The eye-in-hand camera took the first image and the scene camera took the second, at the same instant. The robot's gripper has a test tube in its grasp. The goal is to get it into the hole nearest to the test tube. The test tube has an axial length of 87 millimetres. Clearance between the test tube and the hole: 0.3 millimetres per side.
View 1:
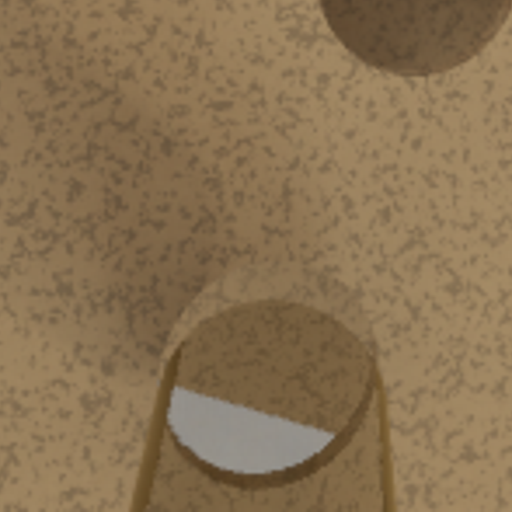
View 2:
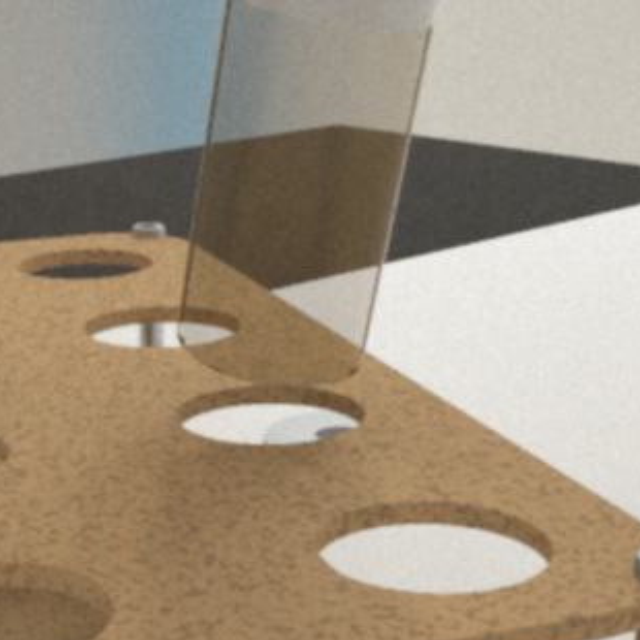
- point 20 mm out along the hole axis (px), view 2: x=269, y=259
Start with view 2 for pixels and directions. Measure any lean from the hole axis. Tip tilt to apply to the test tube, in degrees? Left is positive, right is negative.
-10°
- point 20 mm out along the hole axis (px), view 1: x=300, y=493
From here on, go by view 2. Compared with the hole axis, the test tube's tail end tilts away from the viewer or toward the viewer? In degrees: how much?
6 degrees toward
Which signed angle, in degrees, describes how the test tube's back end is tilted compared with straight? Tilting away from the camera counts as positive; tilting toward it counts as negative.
-6°
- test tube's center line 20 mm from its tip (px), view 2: x=295, y=199
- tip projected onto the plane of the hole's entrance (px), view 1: x=260, y=364
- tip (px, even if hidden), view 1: x=272, y=409
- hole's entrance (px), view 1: x=270, y=374
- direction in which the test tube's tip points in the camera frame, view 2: [-0.14, 0.88, 0.46]
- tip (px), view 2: x=268, y=352
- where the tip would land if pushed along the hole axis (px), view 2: x=268, y=416
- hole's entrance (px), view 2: x=270, y=412
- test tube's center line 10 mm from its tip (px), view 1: x=266, y=479
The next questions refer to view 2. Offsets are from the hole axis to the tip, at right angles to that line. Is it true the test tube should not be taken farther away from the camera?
No
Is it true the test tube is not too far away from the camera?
Yes
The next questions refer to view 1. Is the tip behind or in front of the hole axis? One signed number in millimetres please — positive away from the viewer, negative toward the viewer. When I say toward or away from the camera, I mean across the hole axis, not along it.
-1.4
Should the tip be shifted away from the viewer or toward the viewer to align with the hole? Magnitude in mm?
1.4 mm away
